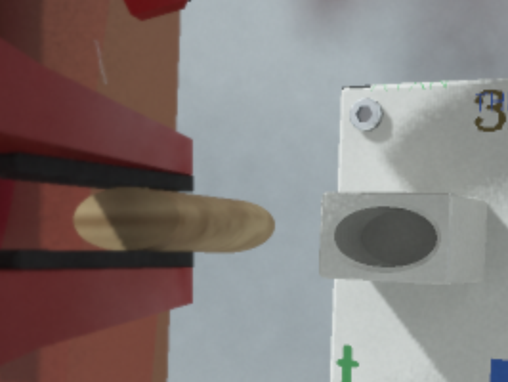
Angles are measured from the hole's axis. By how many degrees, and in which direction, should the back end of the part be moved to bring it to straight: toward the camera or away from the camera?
2°, away from the camera
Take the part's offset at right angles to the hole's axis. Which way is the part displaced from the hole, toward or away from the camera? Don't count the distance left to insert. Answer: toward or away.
away
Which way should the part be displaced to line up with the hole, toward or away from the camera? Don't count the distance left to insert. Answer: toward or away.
toward
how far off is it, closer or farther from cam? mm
farther, 12.6 mm
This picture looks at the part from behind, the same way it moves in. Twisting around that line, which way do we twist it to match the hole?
Clockwise.
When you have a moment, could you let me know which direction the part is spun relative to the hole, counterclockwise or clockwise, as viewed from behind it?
Counterclockwise
